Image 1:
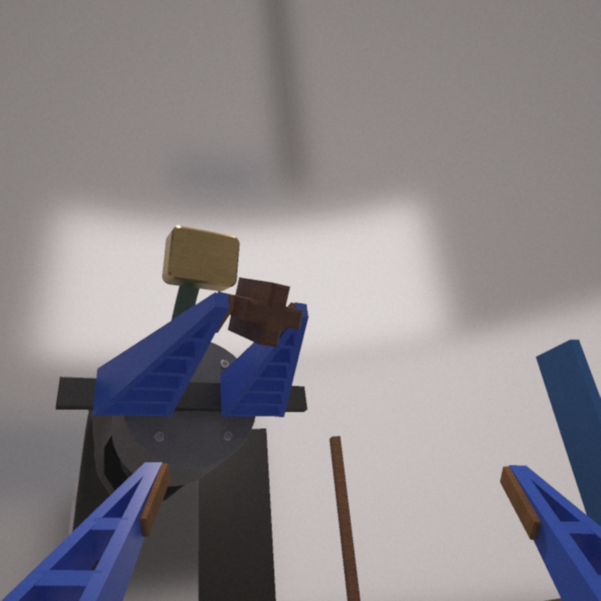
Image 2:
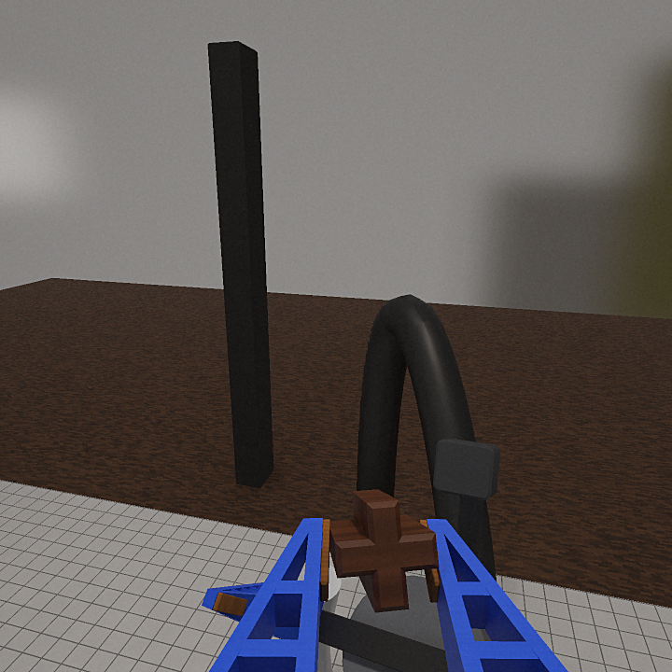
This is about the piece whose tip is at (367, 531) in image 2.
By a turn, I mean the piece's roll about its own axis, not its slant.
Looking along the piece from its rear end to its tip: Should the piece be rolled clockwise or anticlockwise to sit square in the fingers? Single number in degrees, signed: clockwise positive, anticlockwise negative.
5

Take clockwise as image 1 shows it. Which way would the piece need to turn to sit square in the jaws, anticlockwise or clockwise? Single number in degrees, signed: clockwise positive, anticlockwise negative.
-5

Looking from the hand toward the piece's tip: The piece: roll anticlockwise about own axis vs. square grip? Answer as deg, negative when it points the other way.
5
